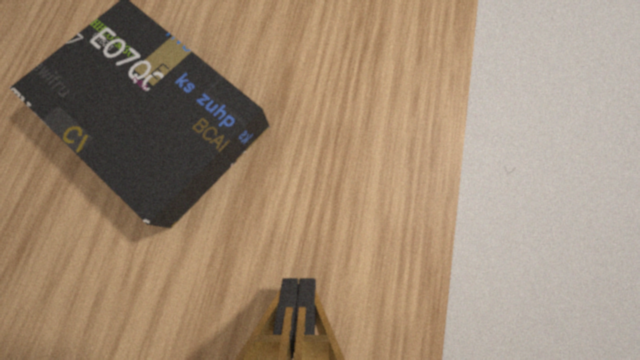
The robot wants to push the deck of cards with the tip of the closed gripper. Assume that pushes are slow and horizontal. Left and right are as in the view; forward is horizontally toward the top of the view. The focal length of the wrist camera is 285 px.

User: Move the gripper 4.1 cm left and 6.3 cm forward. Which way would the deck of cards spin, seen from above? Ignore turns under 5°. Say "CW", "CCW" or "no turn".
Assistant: CCW
